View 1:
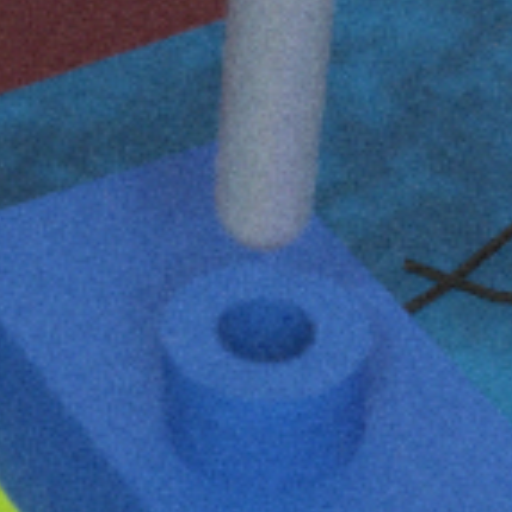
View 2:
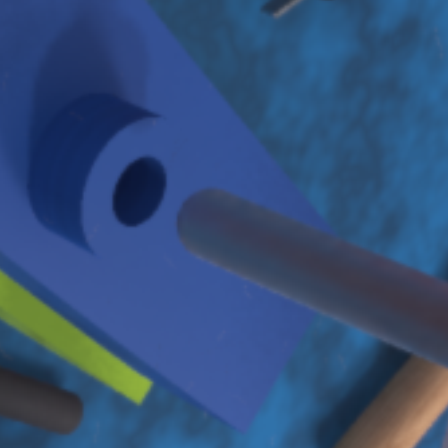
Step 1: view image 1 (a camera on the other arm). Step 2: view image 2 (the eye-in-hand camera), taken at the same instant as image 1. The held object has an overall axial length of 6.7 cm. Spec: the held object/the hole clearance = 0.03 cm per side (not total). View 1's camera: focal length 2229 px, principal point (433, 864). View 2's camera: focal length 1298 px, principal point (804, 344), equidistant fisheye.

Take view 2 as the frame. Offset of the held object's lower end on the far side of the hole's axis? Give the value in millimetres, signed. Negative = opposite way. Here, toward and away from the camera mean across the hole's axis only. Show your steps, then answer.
View 2: tip at (186, 213), hole at (139, 191)
View 1: tip at (260, 239), hole at (266, 330)
Let g be the gap along the axis, d the offset away from view 2's camera, and s the offset downward in view 2
s ≈ -0.1 mm
In view 2 it looks 5.9 mm out along the axis: 0.73 g + 0.68 d = 5.9
In view 1 it looks 7.3 mm out along the axis: 0.76 g - 0.46 d - 0.45 s = 7.3
Solving: g = 9.0 mm, d = -1.0 mm
Final answer: -1.0

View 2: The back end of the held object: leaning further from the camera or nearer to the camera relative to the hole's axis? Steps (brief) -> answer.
If it were straight, the held object would be seen about 49° from end-on
It's seen about 52° from end-on
Its back end leans 52 - 49 = 3° further from the camera, so its tip points nearer to the camera
Final answer: Further

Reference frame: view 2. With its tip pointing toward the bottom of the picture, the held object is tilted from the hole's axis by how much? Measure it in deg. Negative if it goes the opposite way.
2
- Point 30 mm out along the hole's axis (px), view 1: (272, 17)
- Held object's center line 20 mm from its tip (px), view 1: (278, 27)
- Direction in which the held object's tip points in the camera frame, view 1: [-0.13, 0.57, 0.81]
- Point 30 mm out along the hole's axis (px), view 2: (328, 281)
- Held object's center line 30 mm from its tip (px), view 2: (401, 305)
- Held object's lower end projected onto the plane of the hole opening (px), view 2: (135, 188)
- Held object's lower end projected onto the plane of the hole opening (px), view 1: (259, 324)
